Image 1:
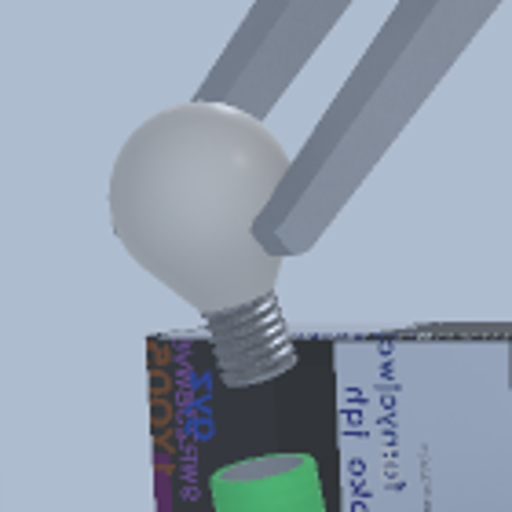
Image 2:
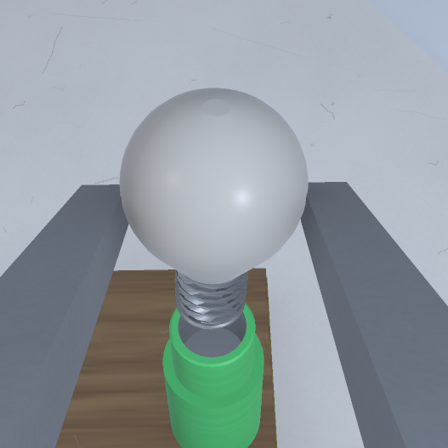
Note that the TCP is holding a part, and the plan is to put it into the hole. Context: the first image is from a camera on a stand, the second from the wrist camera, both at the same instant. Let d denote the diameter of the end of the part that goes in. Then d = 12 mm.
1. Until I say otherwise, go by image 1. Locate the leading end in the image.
(261, 372)

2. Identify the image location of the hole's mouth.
(261, 468)

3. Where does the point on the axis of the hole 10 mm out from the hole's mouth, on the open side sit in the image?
(248, 403)

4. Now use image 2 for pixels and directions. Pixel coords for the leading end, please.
(210, 302)

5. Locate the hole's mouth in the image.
(212, 325)

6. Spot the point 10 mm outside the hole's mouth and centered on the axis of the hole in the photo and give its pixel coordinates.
(211, 296)

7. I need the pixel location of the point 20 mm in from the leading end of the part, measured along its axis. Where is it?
(213, 218)

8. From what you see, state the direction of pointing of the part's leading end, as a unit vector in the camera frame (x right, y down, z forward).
[-0.04, 0.78, 0.62]

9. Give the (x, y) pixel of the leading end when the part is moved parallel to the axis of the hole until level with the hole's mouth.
(212, 342)

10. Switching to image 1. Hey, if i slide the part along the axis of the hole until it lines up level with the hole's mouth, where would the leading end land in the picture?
(279, 461)

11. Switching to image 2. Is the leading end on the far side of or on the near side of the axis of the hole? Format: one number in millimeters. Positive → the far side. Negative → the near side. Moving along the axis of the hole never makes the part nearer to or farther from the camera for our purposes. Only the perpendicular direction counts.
-3.5

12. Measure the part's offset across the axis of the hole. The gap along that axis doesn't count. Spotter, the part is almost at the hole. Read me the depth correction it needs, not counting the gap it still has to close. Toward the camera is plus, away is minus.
-3.5 mm

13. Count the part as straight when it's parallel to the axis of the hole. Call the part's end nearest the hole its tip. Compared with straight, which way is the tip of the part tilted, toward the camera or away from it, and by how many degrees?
Toward the camera, 7°

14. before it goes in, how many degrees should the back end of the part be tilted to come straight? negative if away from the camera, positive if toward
+7°
